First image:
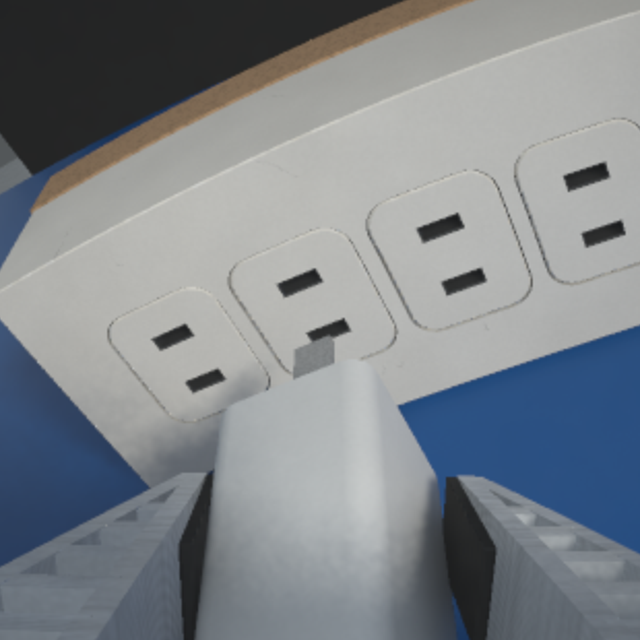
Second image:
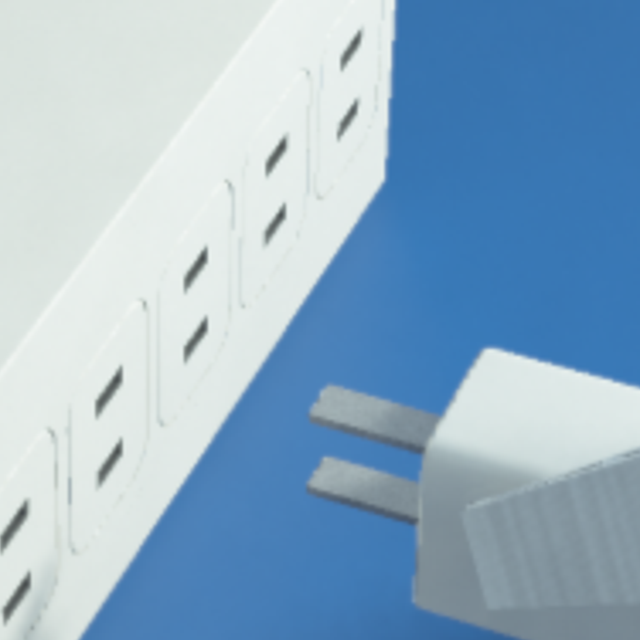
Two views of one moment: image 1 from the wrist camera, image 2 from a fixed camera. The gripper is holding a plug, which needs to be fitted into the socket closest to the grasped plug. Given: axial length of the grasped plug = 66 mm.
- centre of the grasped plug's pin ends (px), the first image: (331, 372)
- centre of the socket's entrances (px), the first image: (314, 308)
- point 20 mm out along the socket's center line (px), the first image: (314, 372)
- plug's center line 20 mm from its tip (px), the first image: (333, 458)
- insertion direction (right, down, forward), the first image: [0.03, -0.76, 0.65]
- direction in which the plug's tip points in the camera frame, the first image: [0.03, -0.76, 0.65]
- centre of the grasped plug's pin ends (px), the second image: (315, 438)
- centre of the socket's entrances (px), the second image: (109, 428)
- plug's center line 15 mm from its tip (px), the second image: (424, 470)
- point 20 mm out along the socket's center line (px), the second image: (248, 469)
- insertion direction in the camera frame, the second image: [-0.89, -0.28, 0.36]
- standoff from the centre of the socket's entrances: 27.3 mm
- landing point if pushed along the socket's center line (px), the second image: (124, 383)
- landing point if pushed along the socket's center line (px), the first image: (329, 282)
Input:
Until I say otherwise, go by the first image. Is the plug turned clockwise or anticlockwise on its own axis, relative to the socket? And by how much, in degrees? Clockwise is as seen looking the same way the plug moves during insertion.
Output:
1° anticlockwise
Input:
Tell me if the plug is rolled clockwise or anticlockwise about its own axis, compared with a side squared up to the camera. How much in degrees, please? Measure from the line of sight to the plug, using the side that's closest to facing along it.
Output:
25° anticlockwise
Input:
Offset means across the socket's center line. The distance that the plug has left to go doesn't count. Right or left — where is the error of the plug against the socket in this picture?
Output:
Right
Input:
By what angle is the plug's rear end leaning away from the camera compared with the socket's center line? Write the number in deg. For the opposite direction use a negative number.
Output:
0
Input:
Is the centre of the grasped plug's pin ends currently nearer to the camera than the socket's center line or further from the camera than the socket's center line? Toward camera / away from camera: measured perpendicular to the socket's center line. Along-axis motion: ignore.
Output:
nearer
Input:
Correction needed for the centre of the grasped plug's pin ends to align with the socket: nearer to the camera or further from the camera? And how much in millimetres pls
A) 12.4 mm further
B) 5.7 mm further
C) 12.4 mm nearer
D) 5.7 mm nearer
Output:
B
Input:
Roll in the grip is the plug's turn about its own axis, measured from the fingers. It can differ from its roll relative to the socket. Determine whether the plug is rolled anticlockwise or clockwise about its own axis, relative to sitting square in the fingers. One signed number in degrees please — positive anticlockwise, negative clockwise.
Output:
28
